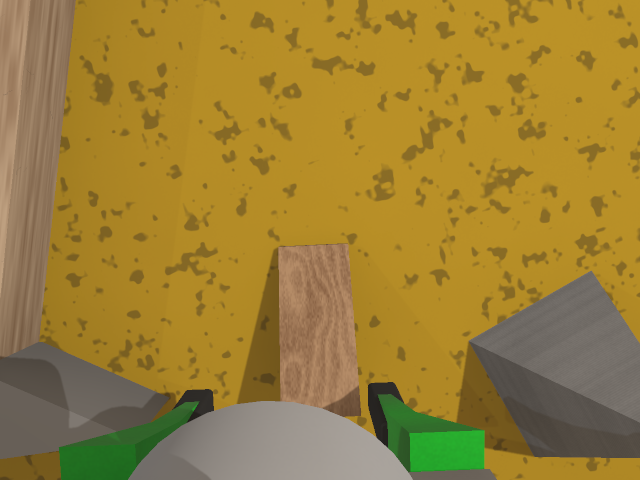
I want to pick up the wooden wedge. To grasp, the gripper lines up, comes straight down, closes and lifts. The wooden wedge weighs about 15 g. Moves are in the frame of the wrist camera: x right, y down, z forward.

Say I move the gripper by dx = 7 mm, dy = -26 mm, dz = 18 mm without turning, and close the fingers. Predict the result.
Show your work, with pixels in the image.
Open fingertips: (244, 315) and (380, 310)
Their height above the table: 9 mm
Way in: clear.
The fingers overlap it by 7 mm from their tips.
Width at the pads: 26 mm
Once gripped, the pads press on it head-on.
Weight: about 15 g
Center of mass: (317, 341), 11 mm horizontally from the middle of where it's gripped
The pads can hold that.
Answer: It's held firmly, and lifts cleanly.

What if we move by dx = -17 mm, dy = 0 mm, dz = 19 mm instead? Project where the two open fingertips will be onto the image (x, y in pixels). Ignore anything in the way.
(180, 383) and (316, 378)
